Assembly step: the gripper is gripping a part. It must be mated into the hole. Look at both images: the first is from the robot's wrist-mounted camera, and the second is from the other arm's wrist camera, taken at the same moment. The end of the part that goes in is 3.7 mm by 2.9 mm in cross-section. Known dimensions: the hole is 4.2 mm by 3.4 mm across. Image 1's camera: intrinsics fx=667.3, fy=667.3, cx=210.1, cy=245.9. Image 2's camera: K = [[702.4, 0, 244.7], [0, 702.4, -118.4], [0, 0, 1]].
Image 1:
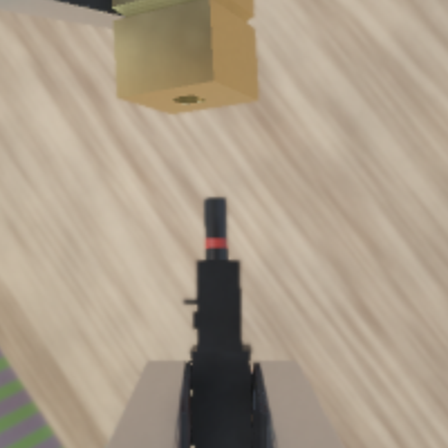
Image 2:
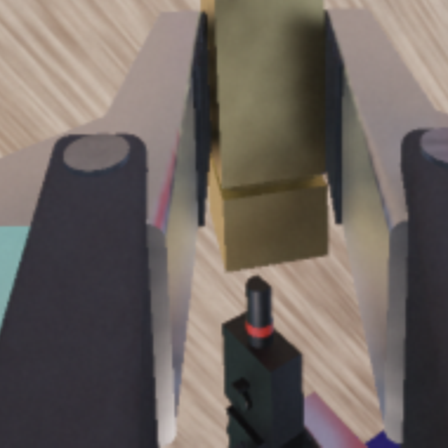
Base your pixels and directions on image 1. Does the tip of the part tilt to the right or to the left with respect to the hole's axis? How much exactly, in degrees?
2 deg right
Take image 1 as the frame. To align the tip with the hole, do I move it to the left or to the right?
Left
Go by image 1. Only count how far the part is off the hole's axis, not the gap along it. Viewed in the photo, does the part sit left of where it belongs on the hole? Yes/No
No
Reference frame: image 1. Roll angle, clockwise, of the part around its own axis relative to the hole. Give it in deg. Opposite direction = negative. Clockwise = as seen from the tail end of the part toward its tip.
24
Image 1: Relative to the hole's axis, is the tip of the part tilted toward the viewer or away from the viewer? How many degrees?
2 deg away
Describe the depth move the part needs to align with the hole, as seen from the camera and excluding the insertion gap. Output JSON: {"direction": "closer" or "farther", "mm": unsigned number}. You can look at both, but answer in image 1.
{"direction": "closer", "mm": 5.4}
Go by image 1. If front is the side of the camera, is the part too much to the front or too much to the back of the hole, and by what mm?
Too much to the back, 5.4 mm.
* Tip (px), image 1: (218, 198)
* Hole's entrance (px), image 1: (190, 99)
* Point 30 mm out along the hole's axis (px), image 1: (203, 352)
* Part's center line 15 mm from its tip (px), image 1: (220, 317)
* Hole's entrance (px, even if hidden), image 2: (266, 231)
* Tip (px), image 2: (258, 283)
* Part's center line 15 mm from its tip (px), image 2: (262, 387)
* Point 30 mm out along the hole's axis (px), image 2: (273, 444)
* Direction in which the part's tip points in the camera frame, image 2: [-0.03, -1.00, -0.08]
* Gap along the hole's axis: 11.5 mm
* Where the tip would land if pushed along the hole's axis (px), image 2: (256, 204)
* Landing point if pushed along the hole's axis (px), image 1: (213, 107)
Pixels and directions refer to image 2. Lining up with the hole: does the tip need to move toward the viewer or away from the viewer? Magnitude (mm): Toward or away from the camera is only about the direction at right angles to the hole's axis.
6.0 mm toward
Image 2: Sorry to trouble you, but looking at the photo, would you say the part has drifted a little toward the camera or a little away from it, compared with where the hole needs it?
away
